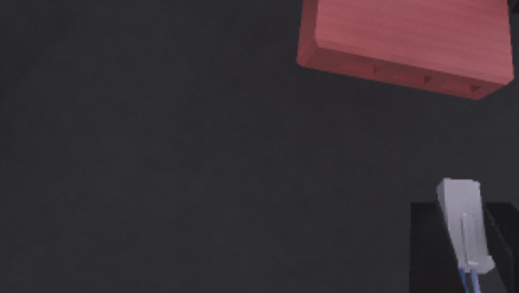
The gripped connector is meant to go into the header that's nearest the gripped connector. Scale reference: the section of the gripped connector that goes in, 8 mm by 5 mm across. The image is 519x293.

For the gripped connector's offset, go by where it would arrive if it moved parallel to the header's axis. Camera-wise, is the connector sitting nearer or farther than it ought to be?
farther

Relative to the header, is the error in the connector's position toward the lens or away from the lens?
Away from the lens

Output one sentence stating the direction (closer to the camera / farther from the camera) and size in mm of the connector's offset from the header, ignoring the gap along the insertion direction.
The connector is 2 mm farther from the camera.

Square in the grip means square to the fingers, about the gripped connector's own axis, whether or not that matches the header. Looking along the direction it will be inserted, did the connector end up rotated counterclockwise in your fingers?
No

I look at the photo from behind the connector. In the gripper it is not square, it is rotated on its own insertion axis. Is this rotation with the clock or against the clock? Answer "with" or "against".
with

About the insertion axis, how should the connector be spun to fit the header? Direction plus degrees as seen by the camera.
CW 11°

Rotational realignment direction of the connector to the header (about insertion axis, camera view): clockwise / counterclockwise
clockwise

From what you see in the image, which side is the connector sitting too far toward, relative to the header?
The left

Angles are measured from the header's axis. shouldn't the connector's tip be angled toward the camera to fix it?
yes

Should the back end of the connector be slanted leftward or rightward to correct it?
It should be slanted leftward.

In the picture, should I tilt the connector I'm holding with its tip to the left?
No

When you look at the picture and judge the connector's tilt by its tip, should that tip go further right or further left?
The tip should go further right.
